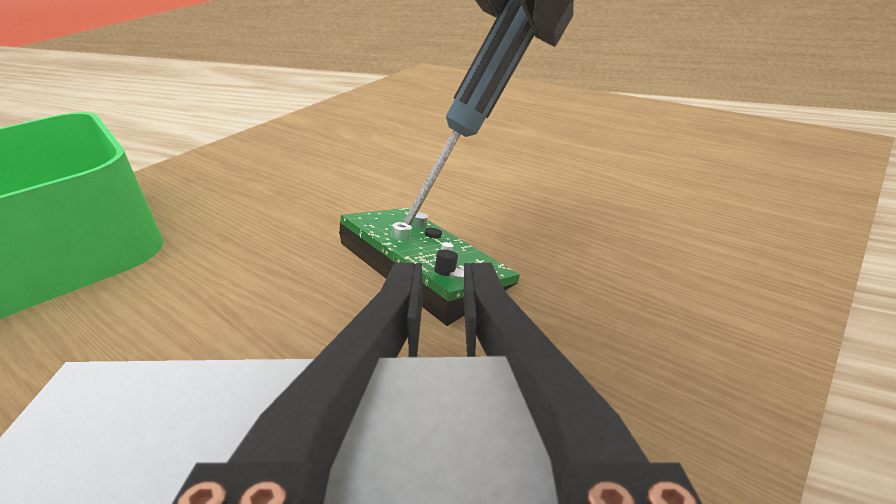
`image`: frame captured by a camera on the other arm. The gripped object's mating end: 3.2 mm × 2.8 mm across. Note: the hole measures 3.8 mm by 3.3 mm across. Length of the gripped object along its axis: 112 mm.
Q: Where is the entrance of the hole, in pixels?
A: x=402, y=225
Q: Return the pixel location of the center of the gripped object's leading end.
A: x=407, y=223
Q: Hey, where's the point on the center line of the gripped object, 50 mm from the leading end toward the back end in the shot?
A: x=470, y=107
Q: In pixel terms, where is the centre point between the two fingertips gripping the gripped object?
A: x=526, y=12
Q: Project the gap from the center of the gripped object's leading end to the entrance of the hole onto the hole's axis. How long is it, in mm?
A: 2 mm
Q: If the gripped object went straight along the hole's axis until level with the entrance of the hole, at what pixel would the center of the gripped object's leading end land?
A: x=406, y=228
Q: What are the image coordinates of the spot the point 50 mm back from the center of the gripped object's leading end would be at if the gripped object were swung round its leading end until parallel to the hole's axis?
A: x=426, y=92
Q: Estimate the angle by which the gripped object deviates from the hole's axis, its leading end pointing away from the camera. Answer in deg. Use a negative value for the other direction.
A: -9.1
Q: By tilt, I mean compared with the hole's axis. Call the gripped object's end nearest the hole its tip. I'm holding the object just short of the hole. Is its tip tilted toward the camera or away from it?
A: Toward the camera.
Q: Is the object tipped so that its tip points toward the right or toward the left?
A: Its tip points toward the left.
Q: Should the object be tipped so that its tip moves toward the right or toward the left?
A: Its tip should move toward the right.
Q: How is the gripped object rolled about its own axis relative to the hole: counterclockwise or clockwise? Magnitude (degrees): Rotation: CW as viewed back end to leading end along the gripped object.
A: Unclear from this view: somewhere between 16.0° clockwise and 41.0° counterclockwise. I'd look again from closer, or from another side.
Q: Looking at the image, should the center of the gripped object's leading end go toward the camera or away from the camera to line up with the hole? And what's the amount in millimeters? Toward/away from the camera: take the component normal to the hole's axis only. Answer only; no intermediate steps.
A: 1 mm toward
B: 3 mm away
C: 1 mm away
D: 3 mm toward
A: B
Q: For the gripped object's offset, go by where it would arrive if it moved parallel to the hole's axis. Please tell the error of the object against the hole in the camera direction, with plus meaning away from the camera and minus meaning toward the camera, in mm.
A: -3 mm
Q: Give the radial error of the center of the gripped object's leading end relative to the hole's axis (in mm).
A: 3 mm
